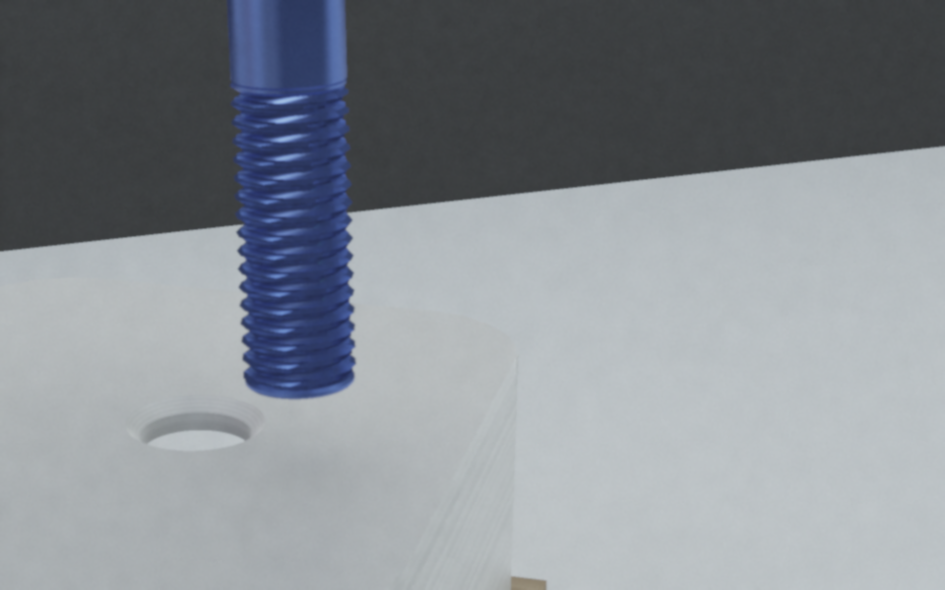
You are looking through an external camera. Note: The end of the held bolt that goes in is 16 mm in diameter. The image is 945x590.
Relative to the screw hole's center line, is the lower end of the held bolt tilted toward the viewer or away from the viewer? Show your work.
If it were straight, the held bolt would be seen about 67° from end-on
It's seen about 71° from end-on
Its back end leans 71 - 67 = 4° away from the viewer, so its lower end points toward the viewer
So: toward
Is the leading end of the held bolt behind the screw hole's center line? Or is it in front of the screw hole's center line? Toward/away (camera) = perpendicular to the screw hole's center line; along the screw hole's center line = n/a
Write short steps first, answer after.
Lower end at [300, 382], screw hole at [195, 422]
Gap along the axis ≈ 12.3 mm
Pushed straight in, it lands at [300, 462]
Its miss has a component of 42.7 px toward the viewer
Scale that way ≈ 2.84 px/mm
Offset = 42.7 / 2.84 = 15.0 mm
So: in front
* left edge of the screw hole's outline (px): [139, 423]
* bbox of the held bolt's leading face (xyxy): [248, 365, 351, 399]
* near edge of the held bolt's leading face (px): [301, 399]
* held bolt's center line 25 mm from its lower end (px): [293, 208]
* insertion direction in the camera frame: [-0.02, 0.94, 0.34]
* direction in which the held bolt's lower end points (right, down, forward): [0.01, 0.96, 0.29]
